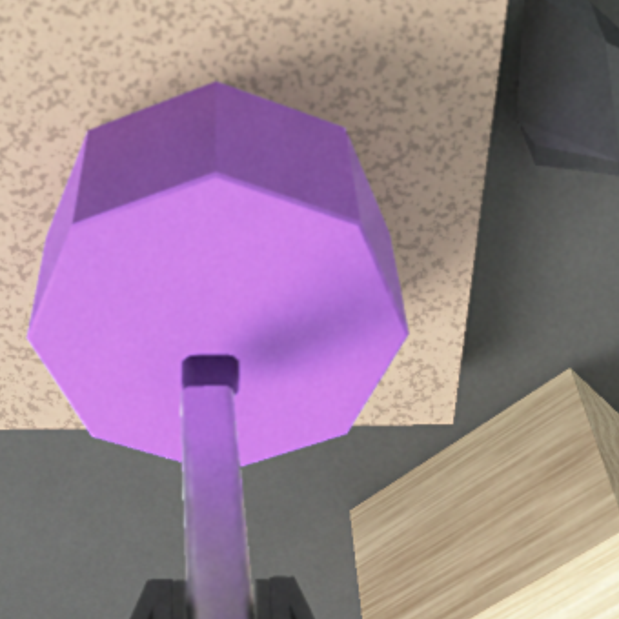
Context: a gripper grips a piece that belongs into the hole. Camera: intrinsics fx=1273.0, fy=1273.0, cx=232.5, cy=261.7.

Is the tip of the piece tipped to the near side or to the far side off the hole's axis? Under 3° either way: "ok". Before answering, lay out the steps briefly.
If it were straight, the piece would be seen about 42° from end-on
It's seen about 36° from end-on
Its back end leans 42 - 36 = 6° to the near side, so its tip points to the far side
So: Far side

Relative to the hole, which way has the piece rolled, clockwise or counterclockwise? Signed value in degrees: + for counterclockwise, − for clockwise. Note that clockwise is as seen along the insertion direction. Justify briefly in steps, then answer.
Across its tip, its midline runs from (180, 407) to (233, 405)
Matched to the hole, that would run from (180, 407) to (233, 405)
So it's rolled about 0°
So: 0

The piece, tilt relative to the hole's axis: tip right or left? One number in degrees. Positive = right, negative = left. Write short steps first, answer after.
Tip at (207, 406)
30 mm back along its center line: (215, 545)
If it were straight, that would be at (205, 562)
The difference has a component of 10.0 px right
At about 7.75 px/mm, that's 10.0 / 7.75 = 1.3 mm
Its back end leans asin(1.3 / 30) = 2° that way, so its tip points left
So: -2

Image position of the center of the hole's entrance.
(210, 377)

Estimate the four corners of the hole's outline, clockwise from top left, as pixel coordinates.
(181, 355), (239, 354), (239, 398), (183, 399)

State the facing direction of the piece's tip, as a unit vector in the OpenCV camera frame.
[-0.06, -0.50, 0.87]

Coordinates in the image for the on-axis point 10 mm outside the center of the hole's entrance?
(210, 421)

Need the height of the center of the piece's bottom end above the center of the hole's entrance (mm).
7.5 mm

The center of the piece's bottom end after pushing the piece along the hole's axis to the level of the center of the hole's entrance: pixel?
(207, 373)
